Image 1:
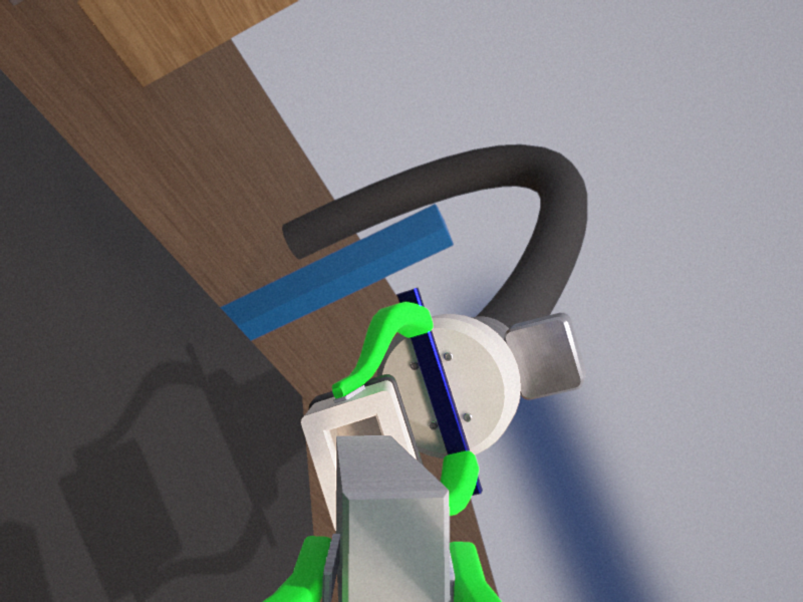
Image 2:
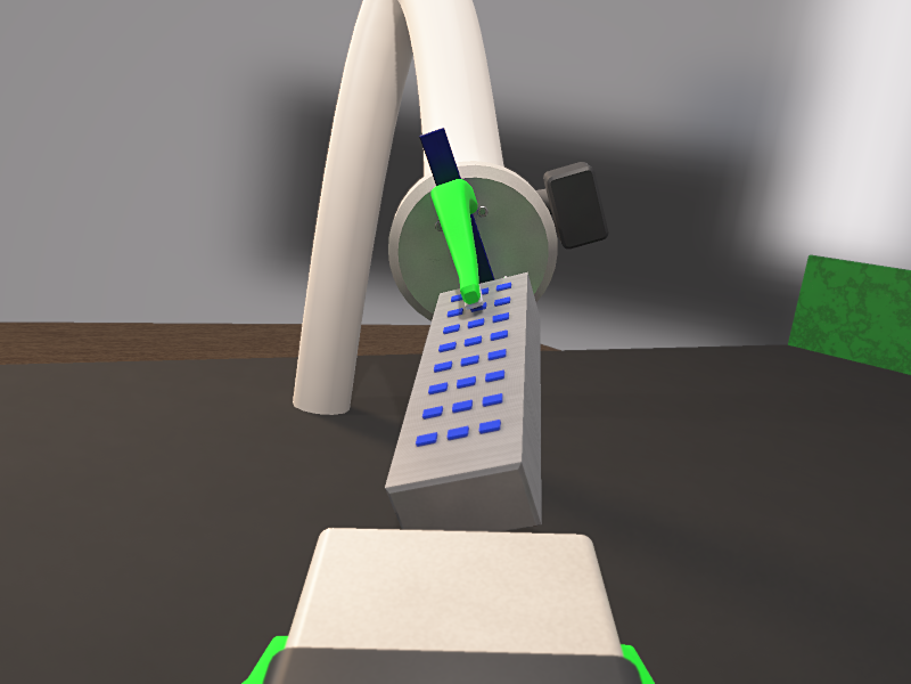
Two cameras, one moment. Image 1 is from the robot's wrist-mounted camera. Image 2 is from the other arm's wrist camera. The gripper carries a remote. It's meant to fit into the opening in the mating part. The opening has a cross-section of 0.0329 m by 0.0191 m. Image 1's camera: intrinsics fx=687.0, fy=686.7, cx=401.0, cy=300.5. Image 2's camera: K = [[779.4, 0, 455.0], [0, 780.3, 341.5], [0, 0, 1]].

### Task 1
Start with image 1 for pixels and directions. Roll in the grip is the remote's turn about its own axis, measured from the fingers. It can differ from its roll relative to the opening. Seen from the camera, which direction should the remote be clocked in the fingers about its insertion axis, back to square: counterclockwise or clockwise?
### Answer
clockwise
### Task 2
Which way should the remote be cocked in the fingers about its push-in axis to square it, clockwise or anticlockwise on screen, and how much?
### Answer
clockwise, 3°
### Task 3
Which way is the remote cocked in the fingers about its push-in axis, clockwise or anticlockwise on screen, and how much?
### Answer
anticlockwise, 3°
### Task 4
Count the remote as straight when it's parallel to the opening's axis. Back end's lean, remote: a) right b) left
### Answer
a
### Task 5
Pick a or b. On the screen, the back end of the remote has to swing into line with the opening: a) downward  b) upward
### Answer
a
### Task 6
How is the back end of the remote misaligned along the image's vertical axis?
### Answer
Tilted up
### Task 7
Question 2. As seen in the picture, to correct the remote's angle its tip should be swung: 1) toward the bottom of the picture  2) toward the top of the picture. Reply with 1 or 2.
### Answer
2
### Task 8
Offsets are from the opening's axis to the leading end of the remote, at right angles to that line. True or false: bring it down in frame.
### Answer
True
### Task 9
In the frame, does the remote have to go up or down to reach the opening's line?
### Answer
It has to go down in the frame.
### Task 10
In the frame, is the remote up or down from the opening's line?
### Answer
It's up from the line in the frame.
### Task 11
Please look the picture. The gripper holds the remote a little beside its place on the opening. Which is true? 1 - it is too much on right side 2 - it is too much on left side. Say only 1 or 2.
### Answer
1
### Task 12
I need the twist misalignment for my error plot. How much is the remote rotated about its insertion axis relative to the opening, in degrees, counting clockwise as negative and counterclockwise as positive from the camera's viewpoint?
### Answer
-18°
